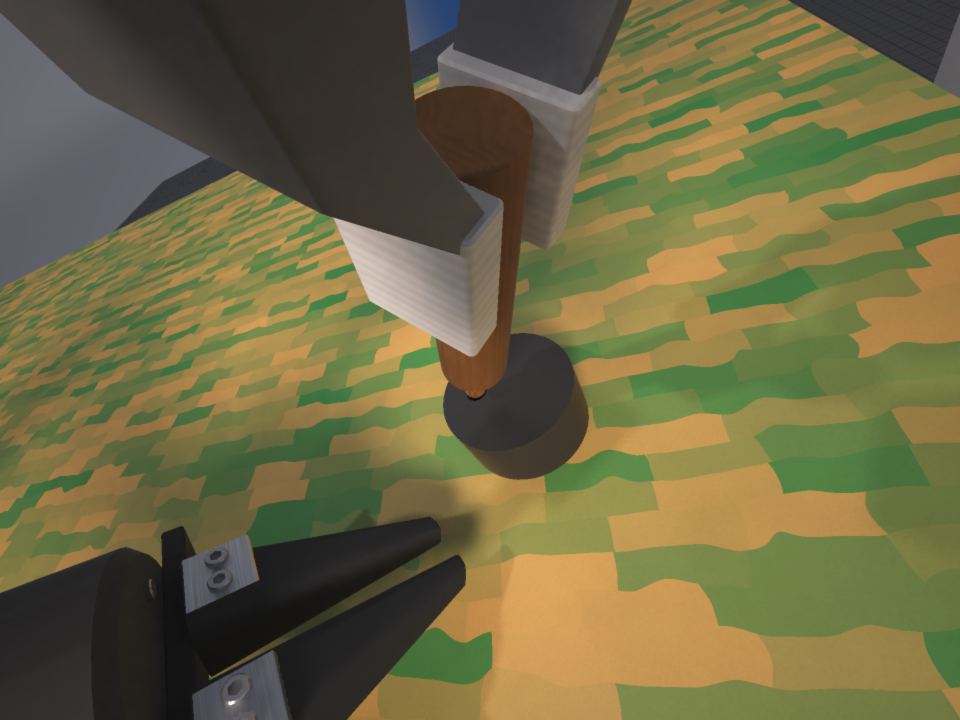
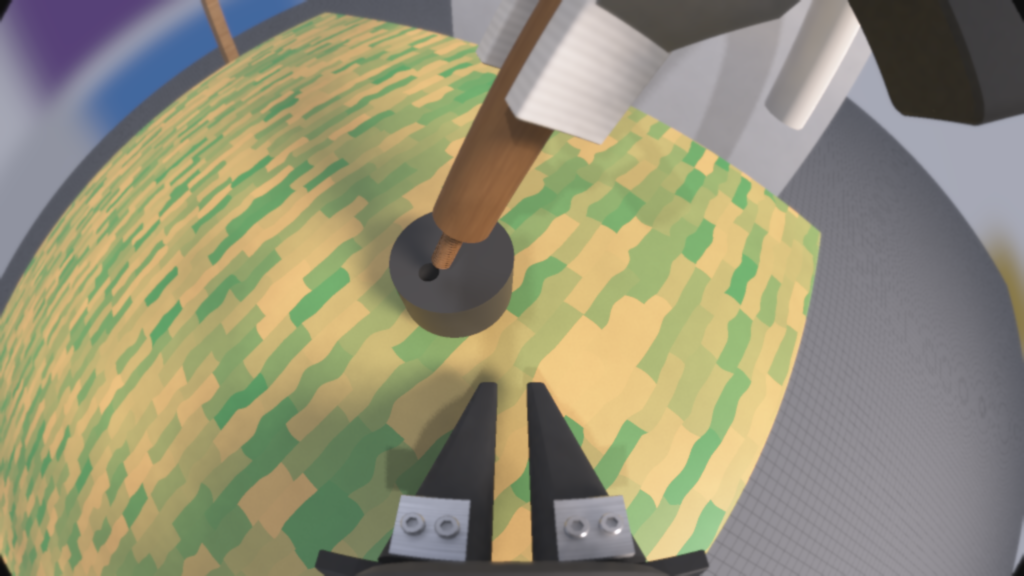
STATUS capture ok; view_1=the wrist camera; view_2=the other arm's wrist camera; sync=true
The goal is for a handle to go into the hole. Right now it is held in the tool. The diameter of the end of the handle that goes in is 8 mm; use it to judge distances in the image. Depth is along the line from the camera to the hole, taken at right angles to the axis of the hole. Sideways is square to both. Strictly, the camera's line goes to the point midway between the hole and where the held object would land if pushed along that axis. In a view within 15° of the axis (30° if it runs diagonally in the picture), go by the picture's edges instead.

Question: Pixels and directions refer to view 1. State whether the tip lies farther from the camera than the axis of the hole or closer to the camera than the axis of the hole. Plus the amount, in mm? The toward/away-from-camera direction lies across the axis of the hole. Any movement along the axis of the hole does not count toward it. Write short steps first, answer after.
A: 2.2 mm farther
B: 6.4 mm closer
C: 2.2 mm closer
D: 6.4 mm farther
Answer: View 1: tip at (475, 387), hole at (476, 391)
View 2: tip at (440, 261), hole at (428, 272)
Let g be the gap along the axis, d the offset away from view 1's camera, and s the offset to the right in view 1
s ≈ 0.2 mm
In view 1 it looks 1.3 mm out along the axis: 0.66 g + 0.75 d = 1.3
In view 2 it looks 5.6 mm across the axis (right is positive): -0.86 d + 0.51 s = 5.6
Solving: g = 9.2 mm, d = -6.4 mm
Answer: B
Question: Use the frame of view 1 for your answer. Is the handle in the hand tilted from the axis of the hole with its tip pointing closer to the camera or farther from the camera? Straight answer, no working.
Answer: Farther
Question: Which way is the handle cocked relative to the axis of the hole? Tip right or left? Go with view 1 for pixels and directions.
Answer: Left
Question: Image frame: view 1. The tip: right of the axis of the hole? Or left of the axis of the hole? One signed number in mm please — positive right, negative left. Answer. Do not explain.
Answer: +0.2
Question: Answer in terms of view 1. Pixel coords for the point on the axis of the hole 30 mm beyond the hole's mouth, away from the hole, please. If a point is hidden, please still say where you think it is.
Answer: (442, 344)
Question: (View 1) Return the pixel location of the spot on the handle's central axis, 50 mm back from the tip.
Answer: (472, 315)
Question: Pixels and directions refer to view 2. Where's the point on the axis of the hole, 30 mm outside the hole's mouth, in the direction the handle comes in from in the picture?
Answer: (414, 225)
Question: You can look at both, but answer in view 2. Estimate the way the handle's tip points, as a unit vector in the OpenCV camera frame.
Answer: [-0.44, 0.55, 0.70]
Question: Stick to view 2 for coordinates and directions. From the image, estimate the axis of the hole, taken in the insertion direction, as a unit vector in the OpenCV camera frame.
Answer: [-0.03, 0.49, 0.87]
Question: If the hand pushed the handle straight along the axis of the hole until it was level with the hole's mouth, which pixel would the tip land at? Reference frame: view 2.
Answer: (444, 274)
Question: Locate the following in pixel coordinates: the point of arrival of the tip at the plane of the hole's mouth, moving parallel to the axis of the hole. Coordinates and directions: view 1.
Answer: (484, 401)
